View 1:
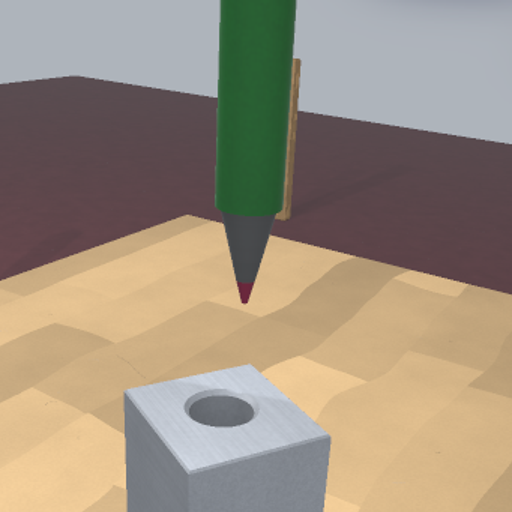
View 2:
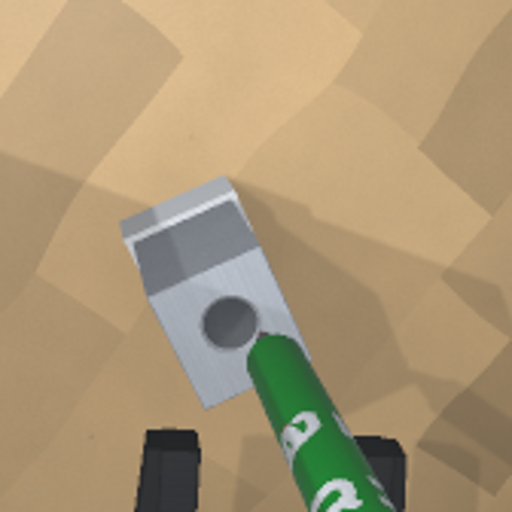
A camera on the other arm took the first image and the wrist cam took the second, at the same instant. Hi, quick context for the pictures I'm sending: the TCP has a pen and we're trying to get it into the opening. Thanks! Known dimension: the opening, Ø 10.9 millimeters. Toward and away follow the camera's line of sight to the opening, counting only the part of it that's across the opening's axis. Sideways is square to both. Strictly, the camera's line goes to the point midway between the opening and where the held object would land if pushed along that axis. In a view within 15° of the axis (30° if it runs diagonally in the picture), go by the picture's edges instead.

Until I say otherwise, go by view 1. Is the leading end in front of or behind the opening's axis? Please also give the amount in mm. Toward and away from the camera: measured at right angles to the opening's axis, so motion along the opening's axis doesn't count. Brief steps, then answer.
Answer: View 1: leading end at [244, 302], opening at [221, 407]
View 2: leading end at [261, 333], opening at [231, 325]
Let g be the gap along the axis, d the offset away from view 1's camera, and s the offset to the right in view 1
s ≈ 3.0 mm
In view 1 it looks 17.0 mm out along the axis: 0.86 g + 0.51 d - 0.01 s = 17.0
In view 2 it looks 3.6 mm out along the axis: 0.34 g - 0.84 d + 0.41 s = 3.6
Solving: g = 17.3 mm, d = 4.2 mm
=> Behind, 4.2 mm
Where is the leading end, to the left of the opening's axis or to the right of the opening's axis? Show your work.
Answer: Leading end at [244, 302], opening at [221, 407]
Gap along the axis ≈ 17.3 mm
Pushed straight in, it lands at [240, 395]
Its miss has a component of 18.0 px to the right
Scale that way ≈ 5.94 px/mm
Offset = 18.0 / 5.94 = 3.0 mm
=> Right
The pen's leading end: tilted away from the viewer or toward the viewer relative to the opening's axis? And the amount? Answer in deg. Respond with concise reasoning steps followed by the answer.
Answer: Leading end at [244, 302]
30 mm back along its center line: [253, 111]
If it were straight, that would be at [253, 111]
The difference has a component of 0.0 px toward the viewer
At about 1.18 px/mm, that's 0.0 / 1.18 = 0.0 mm
Its back end leans asin(0.0 / 30) = 0° that way
=> 0 degrees
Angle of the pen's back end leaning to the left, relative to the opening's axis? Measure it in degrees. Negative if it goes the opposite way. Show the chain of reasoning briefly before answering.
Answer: Leading end at [244, 302]
30 mm back along its center line: [253, 111]
If it were straight, that would be at [253, 111]
The difference has a component of 0.0 px to the right
At about 6.92 px/mm, that's 0.0 / 6.92 = 0.0 mm
Its back end leans asin(0.0 / 30) = 0° that way
=> 0
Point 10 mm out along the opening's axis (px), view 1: [223, 353]
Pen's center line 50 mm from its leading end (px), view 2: [314, 439]
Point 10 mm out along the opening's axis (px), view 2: [238, 341]
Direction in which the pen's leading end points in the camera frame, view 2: [-0.28, -0.39, 0.88]
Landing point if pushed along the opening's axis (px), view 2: [247, 306]
